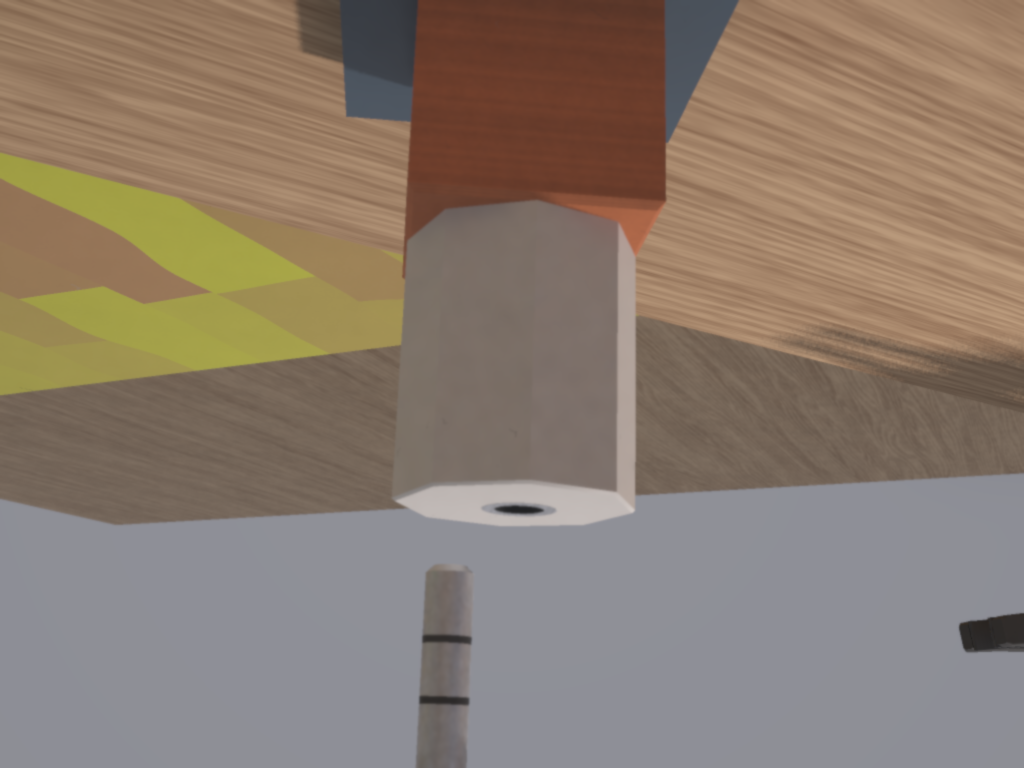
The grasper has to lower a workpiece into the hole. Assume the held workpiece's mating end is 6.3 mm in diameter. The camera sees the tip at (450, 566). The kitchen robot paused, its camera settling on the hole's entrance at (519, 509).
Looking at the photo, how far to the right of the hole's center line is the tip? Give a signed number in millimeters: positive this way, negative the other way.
-9.0
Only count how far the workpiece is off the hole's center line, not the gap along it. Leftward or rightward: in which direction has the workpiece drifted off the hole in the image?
Leftward
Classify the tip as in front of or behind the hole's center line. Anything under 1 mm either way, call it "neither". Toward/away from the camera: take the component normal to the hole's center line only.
In front
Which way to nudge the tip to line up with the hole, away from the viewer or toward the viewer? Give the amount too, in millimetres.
8.0 mm away
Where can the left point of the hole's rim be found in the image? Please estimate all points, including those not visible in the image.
(494, 508)
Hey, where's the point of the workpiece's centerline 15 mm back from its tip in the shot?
(444, 684)
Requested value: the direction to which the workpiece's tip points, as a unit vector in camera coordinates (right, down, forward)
[0.03, -0.96, 0.28]
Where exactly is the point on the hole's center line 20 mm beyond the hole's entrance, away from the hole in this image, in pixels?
(514, 656)
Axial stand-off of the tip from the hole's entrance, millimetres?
9.2 mm
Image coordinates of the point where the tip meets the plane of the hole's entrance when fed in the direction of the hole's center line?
(453, 496)
